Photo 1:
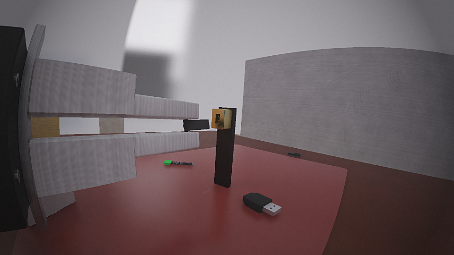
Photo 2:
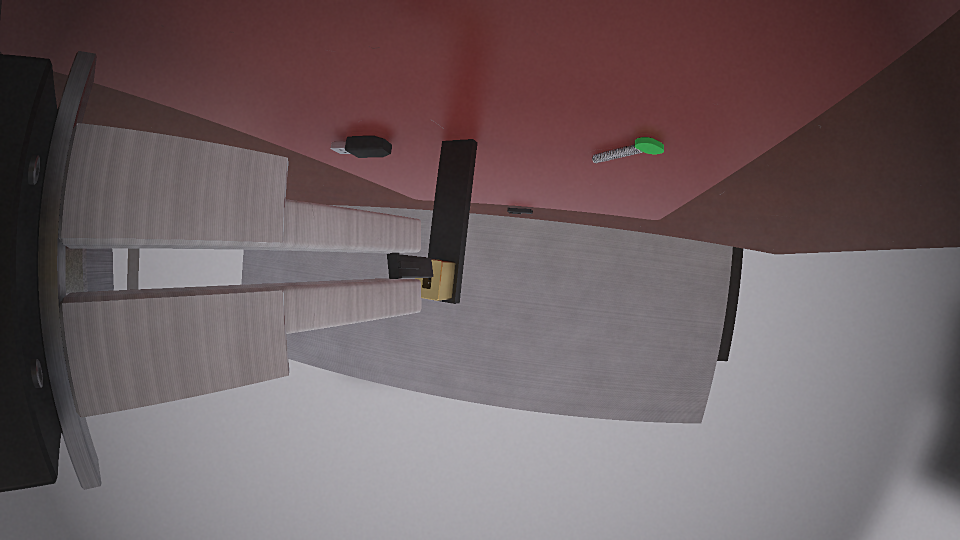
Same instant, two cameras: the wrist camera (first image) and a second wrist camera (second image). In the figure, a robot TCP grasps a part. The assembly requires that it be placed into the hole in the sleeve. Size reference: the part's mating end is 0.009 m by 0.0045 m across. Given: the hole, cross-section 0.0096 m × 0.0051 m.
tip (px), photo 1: x=207, y=124
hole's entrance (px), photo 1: x=217, y=118
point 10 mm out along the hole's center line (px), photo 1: x=211, y=118
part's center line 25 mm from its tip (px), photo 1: x=188, y=125
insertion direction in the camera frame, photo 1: [0.56, -0.05, 0.83]
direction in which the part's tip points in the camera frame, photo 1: [0.59, -0.06, 0.81]
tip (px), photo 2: x=428, y=268
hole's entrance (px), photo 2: x=427, y=278
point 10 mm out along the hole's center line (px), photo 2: x=415, y=279
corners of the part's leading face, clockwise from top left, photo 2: x=423, y=259, x=431, y=257, x=433, y=276, x=425, y=278
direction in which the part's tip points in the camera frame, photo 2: [0.38, 0.01, 0.92]
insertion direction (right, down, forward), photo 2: [0.41, 0.00, 0.91]
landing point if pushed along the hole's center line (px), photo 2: x=437, y=268
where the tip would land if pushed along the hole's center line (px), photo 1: x=212, y=124
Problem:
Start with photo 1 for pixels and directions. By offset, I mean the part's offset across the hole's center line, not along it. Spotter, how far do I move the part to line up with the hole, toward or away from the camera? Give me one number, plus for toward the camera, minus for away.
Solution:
+6 mm
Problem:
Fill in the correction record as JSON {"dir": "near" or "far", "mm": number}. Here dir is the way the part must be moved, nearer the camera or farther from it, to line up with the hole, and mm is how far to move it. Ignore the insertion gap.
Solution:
{"dir": "near", "mm": 6}
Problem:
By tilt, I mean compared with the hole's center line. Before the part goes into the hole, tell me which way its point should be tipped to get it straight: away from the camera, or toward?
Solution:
Away
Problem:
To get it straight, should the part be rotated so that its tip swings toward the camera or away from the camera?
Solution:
Away from the camera
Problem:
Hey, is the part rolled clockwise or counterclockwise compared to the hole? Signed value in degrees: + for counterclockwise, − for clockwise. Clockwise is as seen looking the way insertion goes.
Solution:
15
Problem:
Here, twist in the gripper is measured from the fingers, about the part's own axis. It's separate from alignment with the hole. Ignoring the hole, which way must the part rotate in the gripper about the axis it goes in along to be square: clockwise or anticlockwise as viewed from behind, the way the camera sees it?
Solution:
clockwise
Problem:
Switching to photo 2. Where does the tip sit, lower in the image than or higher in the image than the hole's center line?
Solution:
higher
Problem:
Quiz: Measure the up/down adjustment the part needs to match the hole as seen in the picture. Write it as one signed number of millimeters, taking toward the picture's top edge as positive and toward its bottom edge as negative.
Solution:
-5 mm
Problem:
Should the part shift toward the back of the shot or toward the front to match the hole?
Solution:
Toward the back
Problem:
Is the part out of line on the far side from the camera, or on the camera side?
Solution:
On the camera side, 6 mm.
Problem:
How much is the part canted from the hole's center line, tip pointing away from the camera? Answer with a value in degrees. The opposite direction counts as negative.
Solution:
2
